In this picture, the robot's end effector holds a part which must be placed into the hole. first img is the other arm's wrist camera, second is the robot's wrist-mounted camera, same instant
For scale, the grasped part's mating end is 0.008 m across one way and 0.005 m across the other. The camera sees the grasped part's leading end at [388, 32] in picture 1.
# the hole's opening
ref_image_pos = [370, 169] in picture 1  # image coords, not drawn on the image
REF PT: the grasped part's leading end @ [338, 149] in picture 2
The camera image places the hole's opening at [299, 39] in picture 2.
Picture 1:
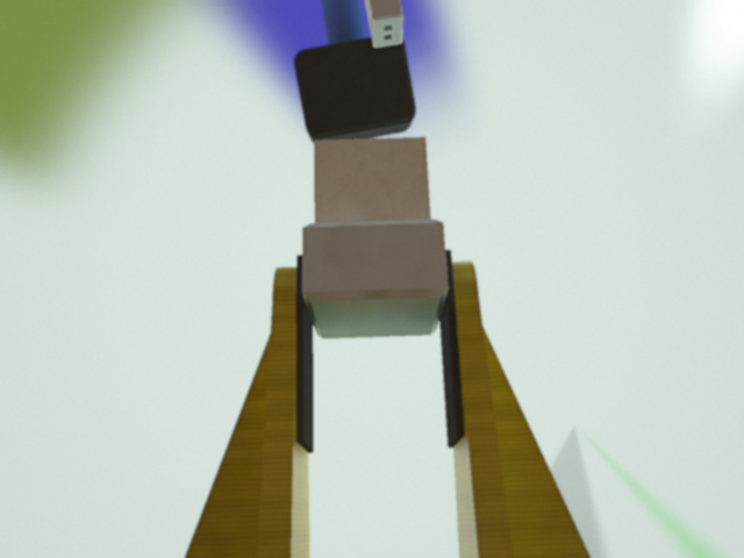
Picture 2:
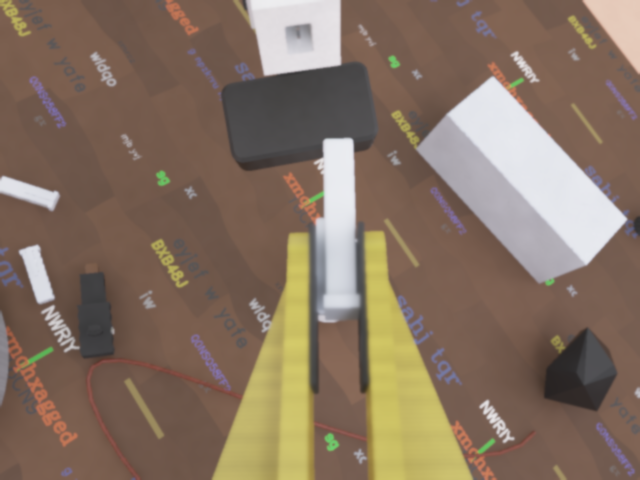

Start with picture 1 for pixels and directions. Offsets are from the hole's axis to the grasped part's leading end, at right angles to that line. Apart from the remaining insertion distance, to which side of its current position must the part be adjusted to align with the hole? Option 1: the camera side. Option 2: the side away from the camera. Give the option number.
1

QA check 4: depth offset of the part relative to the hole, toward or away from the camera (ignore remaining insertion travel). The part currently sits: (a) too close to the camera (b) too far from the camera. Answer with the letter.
b

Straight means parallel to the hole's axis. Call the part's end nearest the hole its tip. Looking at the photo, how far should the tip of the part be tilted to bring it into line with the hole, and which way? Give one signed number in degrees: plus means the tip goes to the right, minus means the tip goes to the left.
-8°

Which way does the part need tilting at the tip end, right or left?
Left

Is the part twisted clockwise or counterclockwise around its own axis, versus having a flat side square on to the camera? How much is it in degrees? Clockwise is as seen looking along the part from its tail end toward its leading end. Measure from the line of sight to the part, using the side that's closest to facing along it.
7° counterclockwise

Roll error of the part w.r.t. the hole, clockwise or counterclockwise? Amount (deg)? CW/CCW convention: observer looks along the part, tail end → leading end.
0°
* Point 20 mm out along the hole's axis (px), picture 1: [367, 59]
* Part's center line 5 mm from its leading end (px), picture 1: [383, 7]
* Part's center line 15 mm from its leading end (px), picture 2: [339, 228]
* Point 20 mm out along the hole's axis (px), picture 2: [313, 127]
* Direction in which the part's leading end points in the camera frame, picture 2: [-0.01, -0.94, 0.33]
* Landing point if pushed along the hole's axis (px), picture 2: [318, 34]
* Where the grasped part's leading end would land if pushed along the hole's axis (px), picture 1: [394, 170]

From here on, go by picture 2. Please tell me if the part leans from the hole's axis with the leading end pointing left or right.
Right

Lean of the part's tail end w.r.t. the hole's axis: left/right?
Left

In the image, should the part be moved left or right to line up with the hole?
Left

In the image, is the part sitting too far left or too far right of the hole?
Right
